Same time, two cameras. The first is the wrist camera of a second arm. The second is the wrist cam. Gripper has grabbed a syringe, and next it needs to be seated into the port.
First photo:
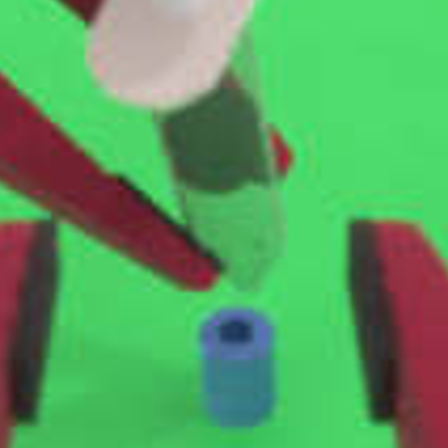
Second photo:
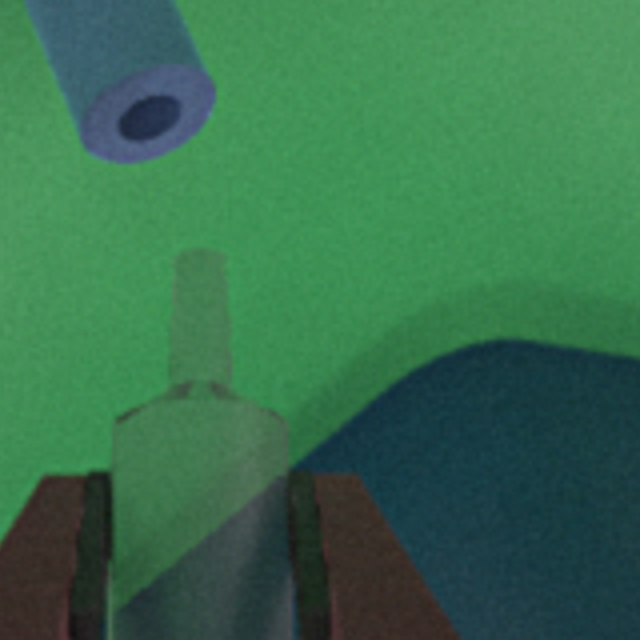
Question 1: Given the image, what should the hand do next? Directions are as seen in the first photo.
Swing the syringe's back end 5° right and 21° farther from the camera, pivoting on its tip. Shift the syringe 2.4 mm left and 1.9 mm farther from the camera. Then slide it straight in.

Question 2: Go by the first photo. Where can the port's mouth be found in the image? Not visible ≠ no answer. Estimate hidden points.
(236, 332)

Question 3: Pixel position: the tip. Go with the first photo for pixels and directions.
(249, 281)

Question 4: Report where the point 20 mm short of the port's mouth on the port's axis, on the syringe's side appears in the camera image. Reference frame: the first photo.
(231, 237)

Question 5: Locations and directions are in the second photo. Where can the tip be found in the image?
(200, 259)

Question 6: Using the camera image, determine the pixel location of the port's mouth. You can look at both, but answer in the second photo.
(149, 118)

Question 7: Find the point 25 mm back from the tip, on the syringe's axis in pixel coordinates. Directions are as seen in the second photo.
(200, 557)

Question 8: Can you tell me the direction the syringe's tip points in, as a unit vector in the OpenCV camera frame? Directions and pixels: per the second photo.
[0.00, -0.95, 0.31]

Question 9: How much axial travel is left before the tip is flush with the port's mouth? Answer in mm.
12.6 mm

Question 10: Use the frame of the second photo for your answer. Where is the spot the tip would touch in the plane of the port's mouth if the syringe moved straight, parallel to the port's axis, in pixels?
(148, 141)

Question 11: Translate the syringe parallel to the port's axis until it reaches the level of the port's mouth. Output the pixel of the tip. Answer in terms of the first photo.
(251, 340)
